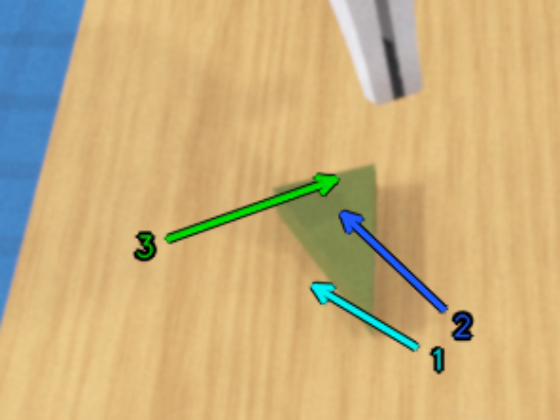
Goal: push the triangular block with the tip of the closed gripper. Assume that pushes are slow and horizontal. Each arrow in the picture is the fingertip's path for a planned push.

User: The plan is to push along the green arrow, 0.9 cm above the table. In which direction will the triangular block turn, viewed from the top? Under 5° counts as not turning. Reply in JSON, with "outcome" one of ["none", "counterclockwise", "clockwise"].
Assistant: {"outcome": "clockwise"}
